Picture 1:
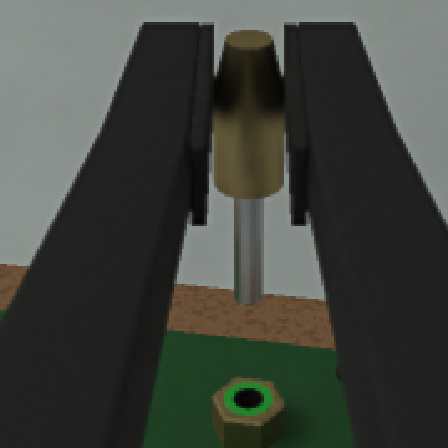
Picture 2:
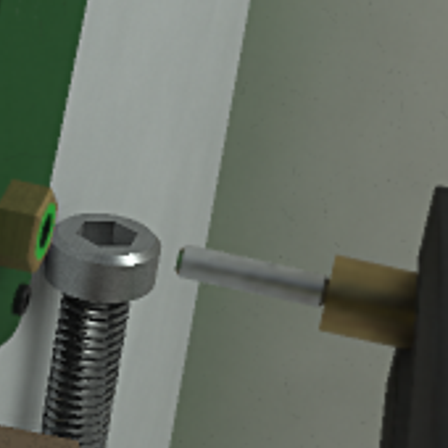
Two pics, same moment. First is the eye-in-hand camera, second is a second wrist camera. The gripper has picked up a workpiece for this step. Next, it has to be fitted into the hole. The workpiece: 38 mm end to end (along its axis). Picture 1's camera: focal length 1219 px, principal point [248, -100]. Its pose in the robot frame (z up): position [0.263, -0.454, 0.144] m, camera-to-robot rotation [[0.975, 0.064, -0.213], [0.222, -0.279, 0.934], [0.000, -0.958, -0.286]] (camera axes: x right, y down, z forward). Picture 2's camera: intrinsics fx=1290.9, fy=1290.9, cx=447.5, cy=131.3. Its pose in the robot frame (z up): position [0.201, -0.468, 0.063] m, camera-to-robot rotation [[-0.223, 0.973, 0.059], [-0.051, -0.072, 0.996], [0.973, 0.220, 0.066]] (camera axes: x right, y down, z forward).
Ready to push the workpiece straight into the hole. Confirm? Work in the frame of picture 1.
Yes. It's lined up and straight, so guide it straight in.
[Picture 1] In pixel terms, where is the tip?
[248, 299]
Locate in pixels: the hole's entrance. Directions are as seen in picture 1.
[248, 398]
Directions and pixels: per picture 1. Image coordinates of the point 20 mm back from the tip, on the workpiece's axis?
[248, 167]
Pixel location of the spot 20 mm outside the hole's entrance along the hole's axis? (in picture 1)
[248, 273]
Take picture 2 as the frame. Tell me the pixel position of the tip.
[178, 259]
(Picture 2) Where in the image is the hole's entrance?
[45, 231]
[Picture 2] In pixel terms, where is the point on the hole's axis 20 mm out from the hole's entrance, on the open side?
[212, 267]
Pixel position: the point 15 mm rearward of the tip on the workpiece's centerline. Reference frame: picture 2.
[302, 286]
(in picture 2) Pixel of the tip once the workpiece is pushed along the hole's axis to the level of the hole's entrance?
[45, 231]
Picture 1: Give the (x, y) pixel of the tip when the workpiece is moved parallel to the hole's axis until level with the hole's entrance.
[248, 398]
